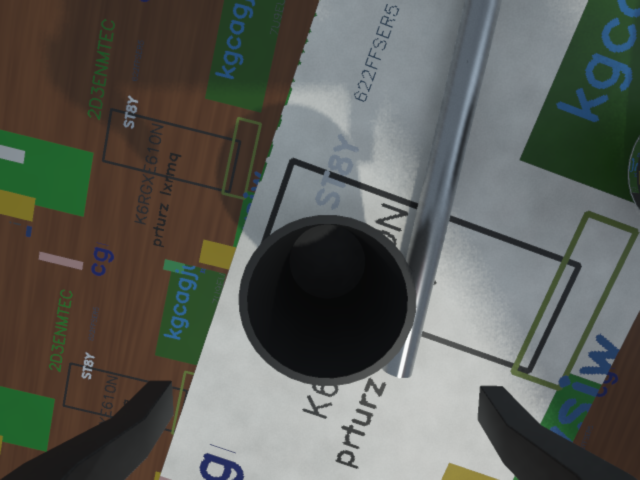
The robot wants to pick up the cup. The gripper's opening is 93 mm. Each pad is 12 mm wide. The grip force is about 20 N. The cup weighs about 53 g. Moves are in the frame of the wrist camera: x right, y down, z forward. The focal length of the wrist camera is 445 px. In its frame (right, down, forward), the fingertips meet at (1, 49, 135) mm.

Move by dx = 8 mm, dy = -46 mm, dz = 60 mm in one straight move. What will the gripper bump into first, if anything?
Nothing

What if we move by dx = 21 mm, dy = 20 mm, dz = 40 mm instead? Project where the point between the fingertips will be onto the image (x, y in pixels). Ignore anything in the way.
(377, 415)

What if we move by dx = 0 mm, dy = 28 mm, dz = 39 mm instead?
(323, 436)

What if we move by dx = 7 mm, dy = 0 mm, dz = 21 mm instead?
(345, 379)

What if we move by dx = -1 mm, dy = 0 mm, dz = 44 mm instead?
(321, 361)

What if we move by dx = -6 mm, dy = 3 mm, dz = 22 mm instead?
(308, 386)

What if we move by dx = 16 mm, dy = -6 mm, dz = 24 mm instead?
(369, 359)

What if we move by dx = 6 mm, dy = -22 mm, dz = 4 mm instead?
(343, 326)
